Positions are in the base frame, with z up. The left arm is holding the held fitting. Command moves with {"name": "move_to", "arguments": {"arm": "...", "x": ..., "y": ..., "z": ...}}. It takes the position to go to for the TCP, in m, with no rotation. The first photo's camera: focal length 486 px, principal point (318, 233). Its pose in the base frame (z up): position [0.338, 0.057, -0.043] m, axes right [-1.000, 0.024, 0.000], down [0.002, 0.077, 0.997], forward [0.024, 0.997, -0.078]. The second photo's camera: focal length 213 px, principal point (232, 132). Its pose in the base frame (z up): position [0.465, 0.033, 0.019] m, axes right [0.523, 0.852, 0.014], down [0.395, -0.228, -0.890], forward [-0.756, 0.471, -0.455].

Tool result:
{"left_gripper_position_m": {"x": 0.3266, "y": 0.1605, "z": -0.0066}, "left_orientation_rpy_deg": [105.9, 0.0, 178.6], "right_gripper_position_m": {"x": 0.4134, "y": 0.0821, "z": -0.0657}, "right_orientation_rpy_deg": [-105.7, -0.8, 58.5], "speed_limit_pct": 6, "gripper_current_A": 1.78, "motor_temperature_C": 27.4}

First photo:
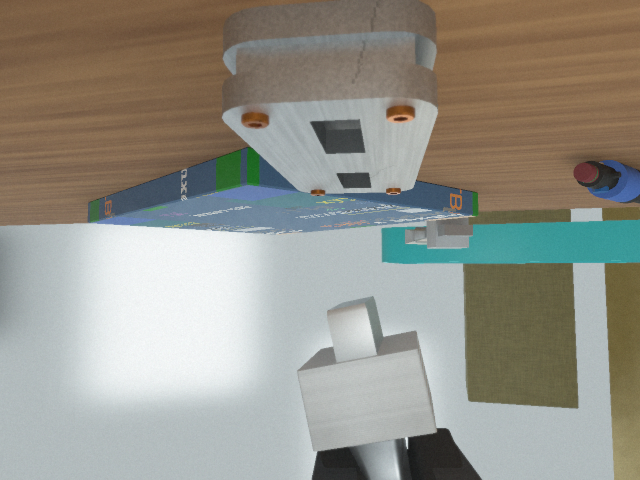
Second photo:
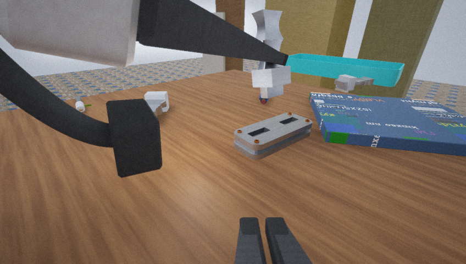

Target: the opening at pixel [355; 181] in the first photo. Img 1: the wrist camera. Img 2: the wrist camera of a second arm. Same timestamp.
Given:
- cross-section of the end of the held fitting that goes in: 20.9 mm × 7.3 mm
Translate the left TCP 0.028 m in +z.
{"name": "move_to", "arguments": {"arm": "left", "x": 0.3266, "y": 0.1605, "z": 0.0214}}
